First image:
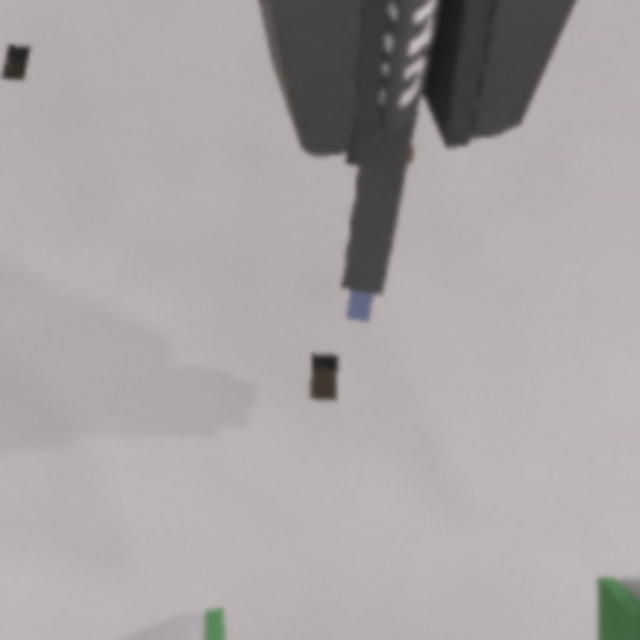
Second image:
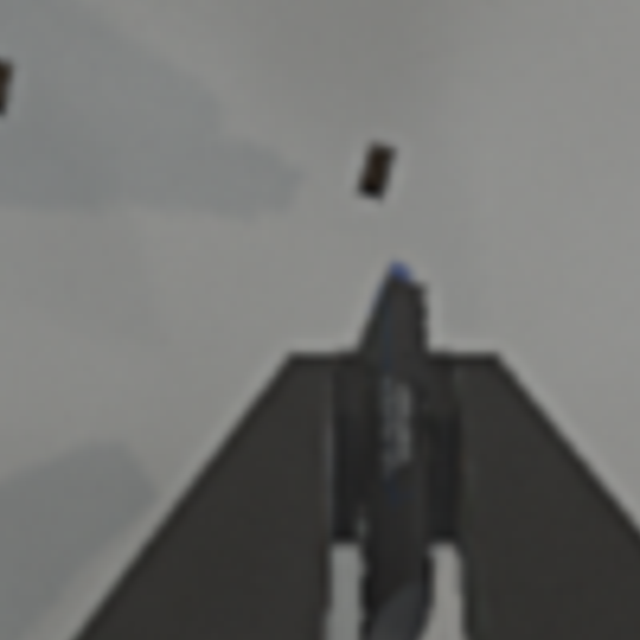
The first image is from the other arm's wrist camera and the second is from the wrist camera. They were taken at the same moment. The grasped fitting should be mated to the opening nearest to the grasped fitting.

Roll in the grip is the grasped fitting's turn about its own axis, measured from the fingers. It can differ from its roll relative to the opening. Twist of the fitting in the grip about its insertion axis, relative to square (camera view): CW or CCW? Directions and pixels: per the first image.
CW
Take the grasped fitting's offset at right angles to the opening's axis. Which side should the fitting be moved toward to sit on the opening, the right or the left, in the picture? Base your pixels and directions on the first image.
left
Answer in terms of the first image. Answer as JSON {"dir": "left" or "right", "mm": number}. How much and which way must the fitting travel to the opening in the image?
{"dir": "left", "mm": 2.7}
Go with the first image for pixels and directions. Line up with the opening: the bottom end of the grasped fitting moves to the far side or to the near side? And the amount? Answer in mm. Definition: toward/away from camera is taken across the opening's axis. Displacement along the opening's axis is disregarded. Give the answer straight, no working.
3.6 mm to the far side
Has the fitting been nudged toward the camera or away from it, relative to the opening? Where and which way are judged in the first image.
Toward it
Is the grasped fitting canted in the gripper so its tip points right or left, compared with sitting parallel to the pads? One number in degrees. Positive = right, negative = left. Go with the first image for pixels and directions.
0
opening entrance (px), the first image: (324,376)
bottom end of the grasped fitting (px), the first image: (361,299)
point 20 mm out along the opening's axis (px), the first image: (340,258)
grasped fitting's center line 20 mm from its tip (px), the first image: (386,152)
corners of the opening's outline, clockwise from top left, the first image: (311,352), (339,354), (337,401), (309,399)
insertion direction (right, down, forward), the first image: [-0.02, 0.49, 0.87]
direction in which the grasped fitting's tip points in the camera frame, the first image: [-0.02, 0.49, 0.87]
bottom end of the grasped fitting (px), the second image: (390,286)
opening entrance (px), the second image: (376,171)
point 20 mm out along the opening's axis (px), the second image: (377,255)
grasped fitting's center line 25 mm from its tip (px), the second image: (393,415)
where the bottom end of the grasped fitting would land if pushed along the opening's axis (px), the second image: (389,207)
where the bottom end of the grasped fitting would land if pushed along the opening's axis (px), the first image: (344,406)
